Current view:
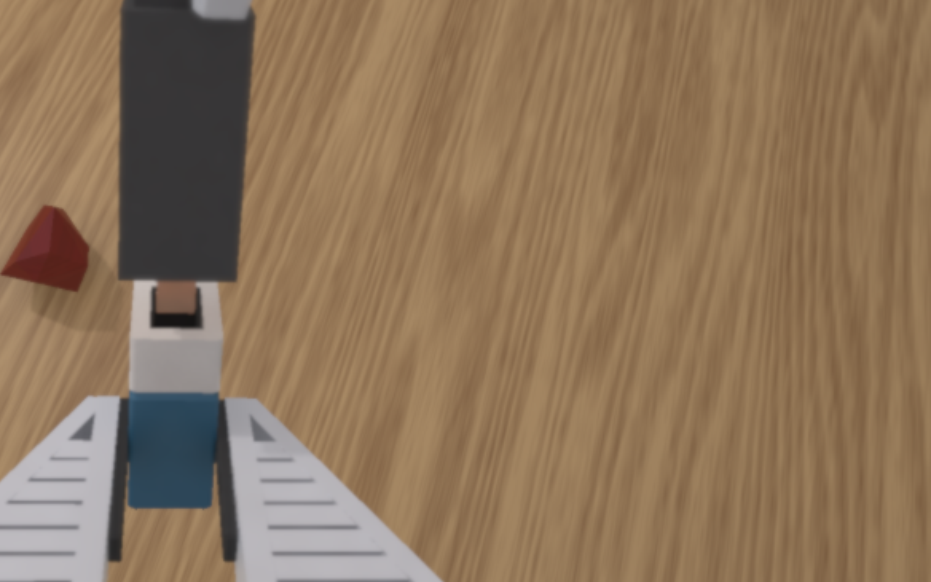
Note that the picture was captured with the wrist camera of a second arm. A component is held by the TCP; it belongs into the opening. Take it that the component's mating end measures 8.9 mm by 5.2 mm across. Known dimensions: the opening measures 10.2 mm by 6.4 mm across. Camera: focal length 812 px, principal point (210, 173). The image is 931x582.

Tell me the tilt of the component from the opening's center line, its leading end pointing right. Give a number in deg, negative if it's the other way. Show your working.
Leading end at (175, 296)
30 mm back along its center line: (183, 87)
If it were straight, that would be at (183, 87)
The difference has a component of 0.1 px left
At about 8.04 px/mm, that's 0.1 / 8.04 = 0.0 mm
Its back end leans asin(0.0 / 30) = 0° that way
Final answer: 0
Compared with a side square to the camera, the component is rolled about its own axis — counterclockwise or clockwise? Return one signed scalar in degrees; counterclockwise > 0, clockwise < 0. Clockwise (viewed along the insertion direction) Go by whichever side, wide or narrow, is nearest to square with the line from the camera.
2
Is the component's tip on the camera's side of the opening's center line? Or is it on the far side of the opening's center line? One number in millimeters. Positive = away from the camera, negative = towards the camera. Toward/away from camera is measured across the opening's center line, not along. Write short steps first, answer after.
Leading end at (175, 296), opening at (176, 306)
Gap along the axis ≈ 3.2 mm
Pushed straight in, it lands at (174, 315)
Its miss has a component of 8.9 px towards the camera
Scale that way ≈ 3.82 px/mm
Offset = 8.9 / 3.82 = 2.3 mm
Final answer: -2.3
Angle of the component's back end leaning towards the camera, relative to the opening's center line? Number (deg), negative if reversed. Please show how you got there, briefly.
If it were straight, the component would be seen about 59° from end-on
It's seen about 59° from end-on
Its back end leans 59 - 59 = 0°
Final answer: 0
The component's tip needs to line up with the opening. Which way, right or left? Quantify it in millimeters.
right, 0.2 mm
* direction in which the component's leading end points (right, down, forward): [-0.05, 0.93, 0.38]
